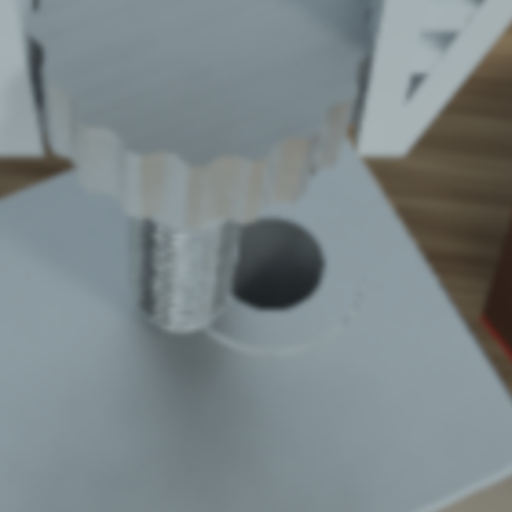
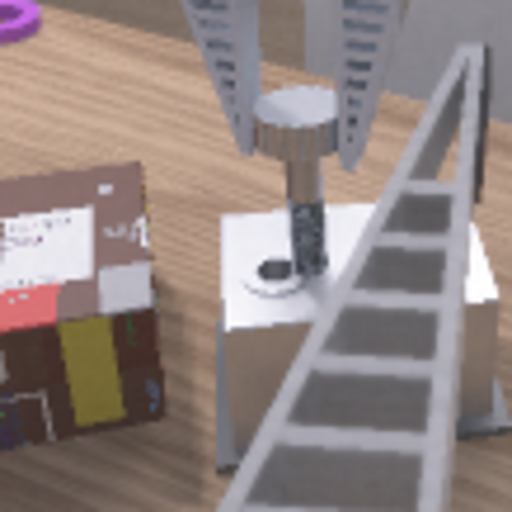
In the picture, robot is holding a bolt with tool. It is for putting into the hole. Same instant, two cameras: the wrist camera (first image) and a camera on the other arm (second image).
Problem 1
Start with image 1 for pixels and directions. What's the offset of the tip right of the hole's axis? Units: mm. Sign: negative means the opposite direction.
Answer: -8.9

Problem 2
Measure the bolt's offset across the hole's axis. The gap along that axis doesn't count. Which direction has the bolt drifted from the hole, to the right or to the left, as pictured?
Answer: It has drifted to the left.
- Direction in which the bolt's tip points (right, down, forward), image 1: [-0.04, 0.43, 0.90]
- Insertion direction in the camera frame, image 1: [0.02, 0.50, 0.86]
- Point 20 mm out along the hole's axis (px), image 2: x=272, y=210
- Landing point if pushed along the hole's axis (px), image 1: x=180, y=288
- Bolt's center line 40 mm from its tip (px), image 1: x=197, y=76
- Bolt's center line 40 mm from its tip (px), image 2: x=301, y=136
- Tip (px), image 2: x=310, y=268
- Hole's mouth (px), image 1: x=271, y=263

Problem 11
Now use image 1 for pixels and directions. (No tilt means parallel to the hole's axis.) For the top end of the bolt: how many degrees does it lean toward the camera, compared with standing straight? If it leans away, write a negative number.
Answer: +5°

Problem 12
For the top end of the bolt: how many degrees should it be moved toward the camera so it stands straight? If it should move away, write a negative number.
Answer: -5°
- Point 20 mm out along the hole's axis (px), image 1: x=276, y=155

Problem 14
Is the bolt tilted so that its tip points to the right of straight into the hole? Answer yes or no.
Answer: no

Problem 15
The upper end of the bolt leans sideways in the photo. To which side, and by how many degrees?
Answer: Right, 3°
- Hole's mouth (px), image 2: x=276, y=270
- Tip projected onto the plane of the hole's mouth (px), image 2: x=310, y=270
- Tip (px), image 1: x=180, y=286
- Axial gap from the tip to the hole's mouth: 0.6 mm

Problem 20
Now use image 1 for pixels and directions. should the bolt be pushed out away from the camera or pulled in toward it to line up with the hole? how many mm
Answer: pushed out away from the camera, 2.7 mm

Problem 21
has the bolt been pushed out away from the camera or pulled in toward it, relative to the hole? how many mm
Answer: pulled in toward the camera, 2.7 mm

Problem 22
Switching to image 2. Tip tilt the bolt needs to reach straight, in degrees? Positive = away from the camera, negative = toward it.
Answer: +6°

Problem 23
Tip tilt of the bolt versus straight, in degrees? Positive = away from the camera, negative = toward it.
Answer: -6°

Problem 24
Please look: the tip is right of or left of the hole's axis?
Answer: Right

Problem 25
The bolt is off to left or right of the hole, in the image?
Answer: Right
